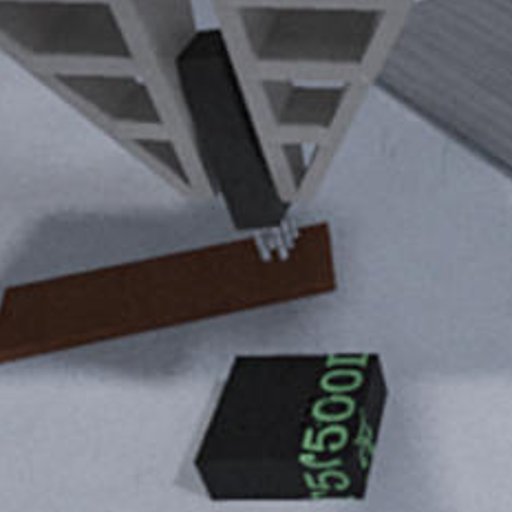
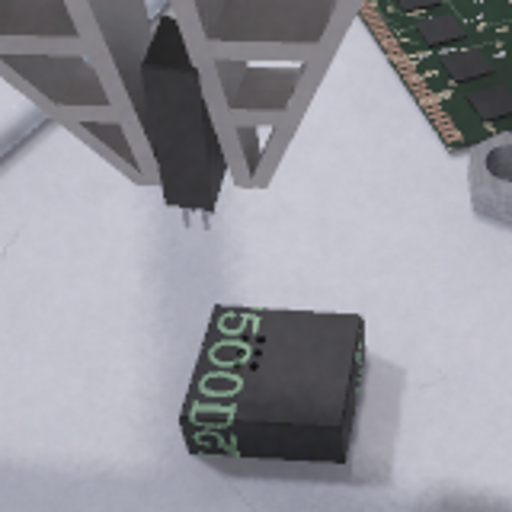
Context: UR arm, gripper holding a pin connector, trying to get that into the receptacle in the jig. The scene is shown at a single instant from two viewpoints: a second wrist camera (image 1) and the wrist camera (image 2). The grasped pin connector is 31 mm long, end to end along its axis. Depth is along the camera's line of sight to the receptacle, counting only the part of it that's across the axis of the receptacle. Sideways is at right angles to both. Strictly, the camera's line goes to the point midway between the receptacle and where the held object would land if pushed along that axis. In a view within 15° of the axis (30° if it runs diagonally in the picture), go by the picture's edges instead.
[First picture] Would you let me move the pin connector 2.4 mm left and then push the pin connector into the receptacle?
Not yet. Tilt the pin connector's upper end 2° right and 6° towards the camera, pivoting on its tip. Then make that move, and slide it straight in.

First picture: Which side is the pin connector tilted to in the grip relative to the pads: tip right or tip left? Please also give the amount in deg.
9° right
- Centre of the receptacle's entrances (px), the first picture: [314, 410]
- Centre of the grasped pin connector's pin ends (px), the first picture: [281, 246]
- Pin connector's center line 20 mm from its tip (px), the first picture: [235, 122]
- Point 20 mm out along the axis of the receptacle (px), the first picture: [286, 322]
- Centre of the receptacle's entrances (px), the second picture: [249, 352]
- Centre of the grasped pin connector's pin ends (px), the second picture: [202, 211]
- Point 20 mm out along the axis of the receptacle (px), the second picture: [233, 273]
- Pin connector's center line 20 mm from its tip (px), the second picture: [188, 111]
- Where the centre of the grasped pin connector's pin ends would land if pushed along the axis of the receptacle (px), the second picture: [234, 355]
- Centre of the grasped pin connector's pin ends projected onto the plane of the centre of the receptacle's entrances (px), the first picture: [329, 406]

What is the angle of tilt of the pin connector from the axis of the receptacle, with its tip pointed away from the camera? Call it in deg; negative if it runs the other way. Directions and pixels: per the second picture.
6
